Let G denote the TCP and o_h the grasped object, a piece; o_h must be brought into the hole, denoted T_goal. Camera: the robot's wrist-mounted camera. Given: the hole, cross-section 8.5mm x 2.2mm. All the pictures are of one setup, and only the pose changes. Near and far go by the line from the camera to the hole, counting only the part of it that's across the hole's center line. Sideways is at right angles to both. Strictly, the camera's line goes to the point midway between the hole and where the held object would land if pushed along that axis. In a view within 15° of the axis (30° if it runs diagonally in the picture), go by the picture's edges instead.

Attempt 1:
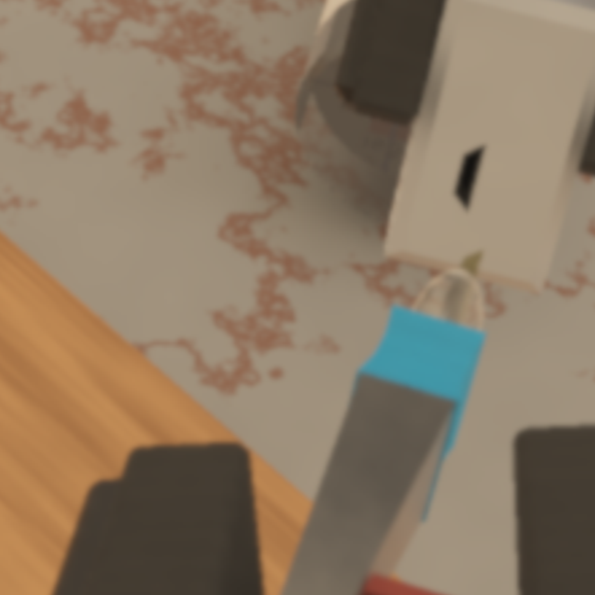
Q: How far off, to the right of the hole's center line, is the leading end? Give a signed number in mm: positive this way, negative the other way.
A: 0.6
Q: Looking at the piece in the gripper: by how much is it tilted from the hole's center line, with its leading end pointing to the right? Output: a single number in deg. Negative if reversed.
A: 7.5
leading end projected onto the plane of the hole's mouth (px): (475, 134)
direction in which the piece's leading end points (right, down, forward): [0.16, -0.40, 0.90]

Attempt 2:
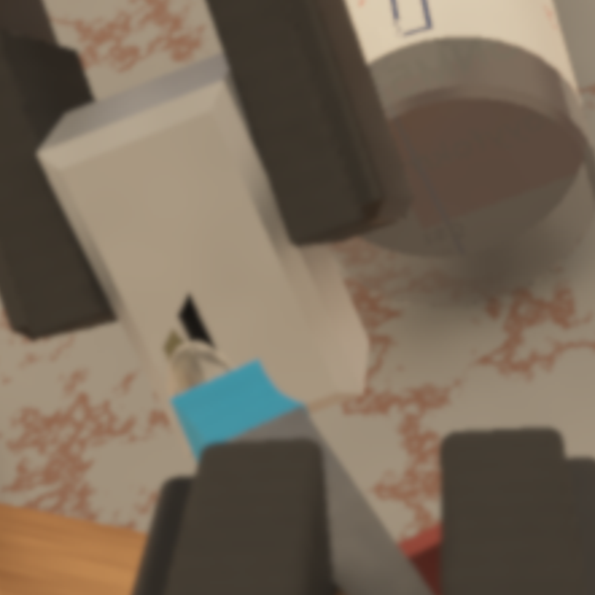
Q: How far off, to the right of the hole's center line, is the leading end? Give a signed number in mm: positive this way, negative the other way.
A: -0.6
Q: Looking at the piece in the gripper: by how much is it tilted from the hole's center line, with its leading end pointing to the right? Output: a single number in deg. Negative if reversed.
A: -15.7
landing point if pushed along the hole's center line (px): (195, 319)
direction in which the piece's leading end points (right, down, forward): [-0.33, -0.27, 0.90]

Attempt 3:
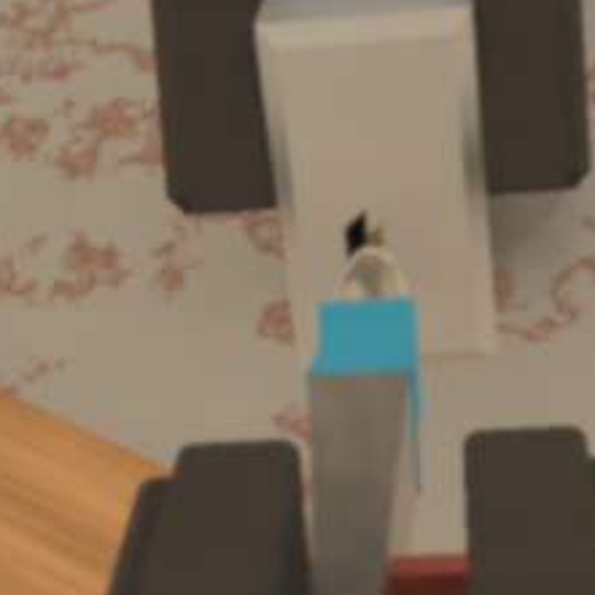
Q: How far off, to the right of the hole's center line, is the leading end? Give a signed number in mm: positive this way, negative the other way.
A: 1.8
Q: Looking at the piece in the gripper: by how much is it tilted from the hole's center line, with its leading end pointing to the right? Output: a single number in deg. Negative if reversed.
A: 0.0
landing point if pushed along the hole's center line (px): (378, 244)
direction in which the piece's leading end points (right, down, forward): [-0.01, -0.43, 0.90]
